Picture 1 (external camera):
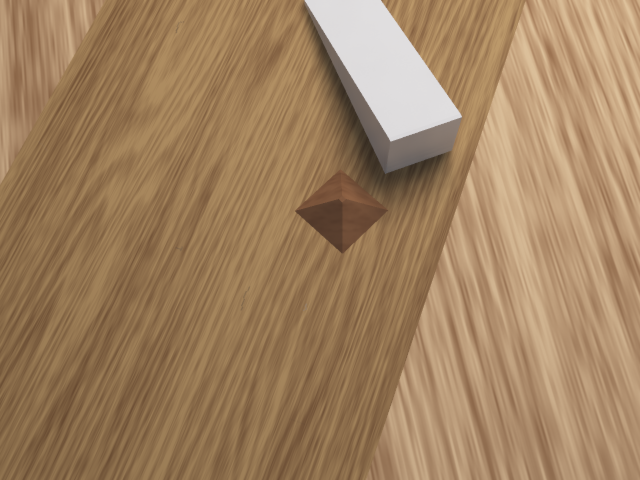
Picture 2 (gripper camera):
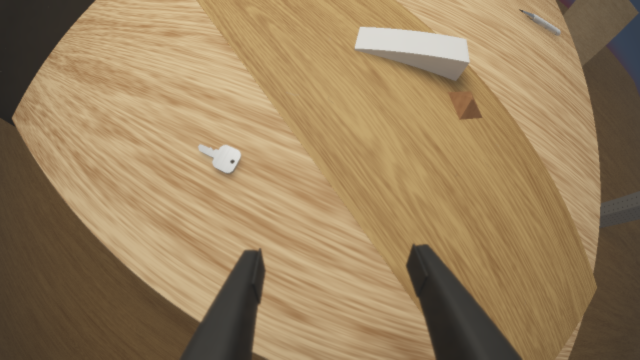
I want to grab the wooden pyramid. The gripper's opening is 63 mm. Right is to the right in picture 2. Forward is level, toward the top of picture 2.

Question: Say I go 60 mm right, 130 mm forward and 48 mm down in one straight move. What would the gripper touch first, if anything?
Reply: Nothing
